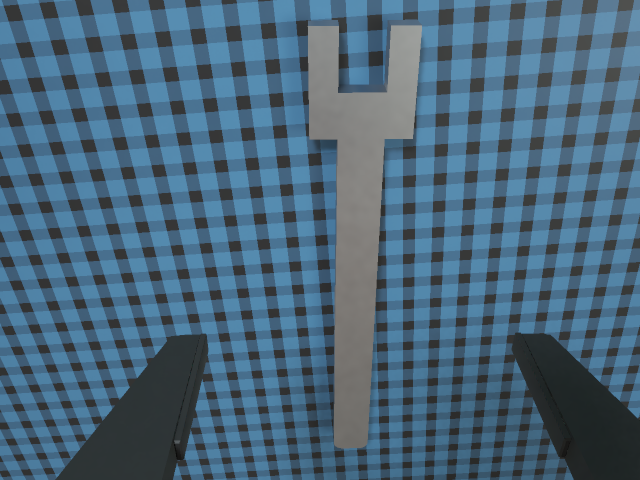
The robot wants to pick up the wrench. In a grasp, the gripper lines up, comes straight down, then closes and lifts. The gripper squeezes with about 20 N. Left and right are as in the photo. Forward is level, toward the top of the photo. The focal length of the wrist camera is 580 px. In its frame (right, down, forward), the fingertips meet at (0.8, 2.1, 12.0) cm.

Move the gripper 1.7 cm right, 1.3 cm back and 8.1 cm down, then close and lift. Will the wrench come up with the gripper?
Yes

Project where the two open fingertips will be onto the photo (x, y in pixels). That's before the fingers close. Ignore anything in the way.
(299, 212) and (484, 212)

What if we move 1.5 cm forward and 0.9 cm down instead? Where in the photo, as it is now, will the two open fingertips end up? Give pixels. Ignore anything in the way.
(207, 253) and (512, 253)

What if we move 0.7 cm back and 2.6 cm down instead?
(226, 294) and (476, 293)
